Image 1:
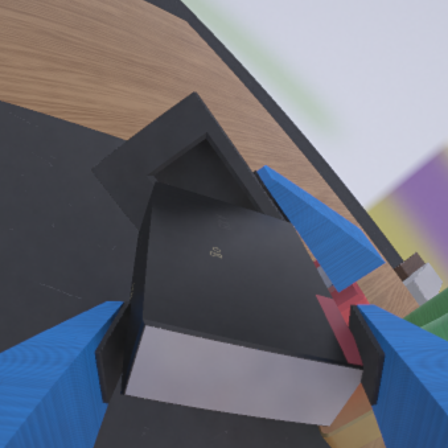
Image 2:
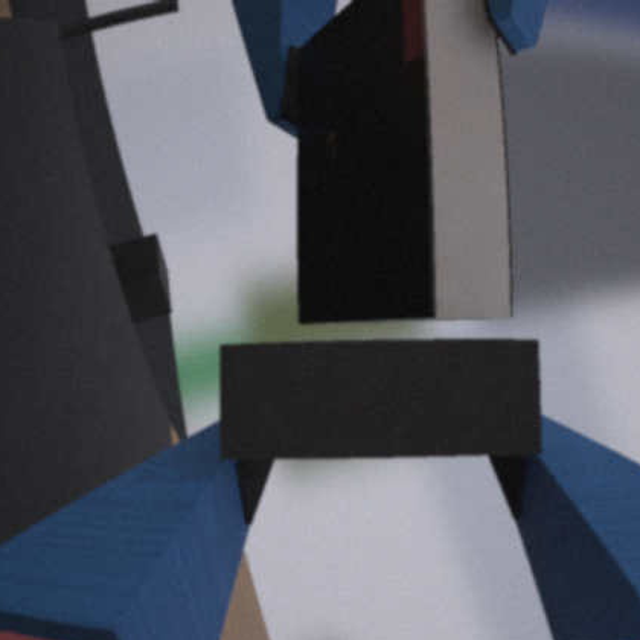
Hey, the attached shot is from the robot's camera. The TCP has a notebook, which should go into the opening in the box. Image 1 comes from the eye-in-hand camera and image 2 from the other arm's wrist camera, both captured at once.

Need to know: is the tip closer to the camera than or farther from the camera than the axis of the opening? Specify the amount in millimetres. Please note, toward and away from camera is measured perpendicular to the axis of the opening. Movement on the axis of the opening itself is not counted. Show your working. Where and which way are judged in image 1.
Image 1: tip at (215, 227), opening at (221, 215)
Image 2: tip at (392, 321), opening at (405, 366)
Let g be the gap along the axis, d the offset away from image 1's camera, and s the offset to the right in image 1
s ≈ -2.3 mm
In image 1 it looks 4.7 mm out along the axis: 0.26 g + 0.97 d + 0.02 s = 4.7
In image 2 it looks 11.4 mm out along the axis: 0.99 g + 0.09 d + 0.06 s = 11.4
Solving: g = 11.5 mm, d = 1.8 mm
Answer: 1.8 mm farther
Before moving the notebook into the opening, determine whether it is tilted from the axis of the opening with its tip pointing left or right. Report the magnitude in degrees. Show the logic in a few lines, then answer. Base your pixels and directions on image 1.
Tip at (215, 227)
50 mm back along its center line: (229, 295)
If it were straight, that would be at (213, 274)
The difference has a component of 16.2 px right
At about 3.26 px/mm, that's 16.2 / 3.26 = 5.0 mm
Its back end leans asin(5.0 / 50) = 6° that way, so its tip points left
Answer: 6° left
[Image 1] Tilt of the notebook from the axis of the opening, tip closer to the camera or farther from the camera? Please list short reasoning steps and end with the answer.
If it were straight, the notebook would be seen about 17° from end-on
It's seen about 26° from end-on
Its back end leans 26 - 17 = 9° farther from the camera, so its tip points closer to the camera
Answer: closer
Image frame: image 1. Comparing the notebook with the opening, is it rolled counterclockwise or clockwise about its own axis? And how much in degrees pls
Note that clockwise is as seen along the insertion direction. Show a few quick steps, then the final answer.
Across its tip, its midline runs from (147, 207) to (279, 246)
Matched to the opening, that would run from (172, 173) to (253, 275)
So it's rolled about 35° counterclockwise
Answer: 35° counterclockwise
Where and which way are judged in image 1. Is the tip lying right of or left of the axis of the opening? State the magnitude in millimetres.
2.3 mm left
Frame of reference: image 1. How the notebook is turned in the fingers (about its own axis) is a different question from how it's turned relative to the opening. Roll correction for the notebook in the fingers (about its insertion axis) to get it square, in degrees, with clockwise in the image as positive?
-21°
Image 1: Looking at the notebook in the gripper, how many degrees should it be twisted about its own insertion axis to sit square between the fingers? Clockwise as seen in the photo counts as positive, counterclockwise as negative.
-21°
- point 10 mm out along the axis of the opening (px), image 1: (221, 222)
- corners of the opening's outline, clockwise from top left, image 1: (153, 176), (205, 138), (286, 253), (236, 286)
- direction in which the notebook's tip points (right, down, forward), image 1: [-0.19, -0.55, 0.82]
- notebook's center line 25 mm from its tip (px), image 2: (390, 223)
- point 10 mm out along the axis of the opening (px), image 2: (404, 326)
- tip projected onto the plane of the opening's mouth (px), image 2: (393, 366)
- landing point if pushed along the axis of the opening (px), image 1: (216, 219)
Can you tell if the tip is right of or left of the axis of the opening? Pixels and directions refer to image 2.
left
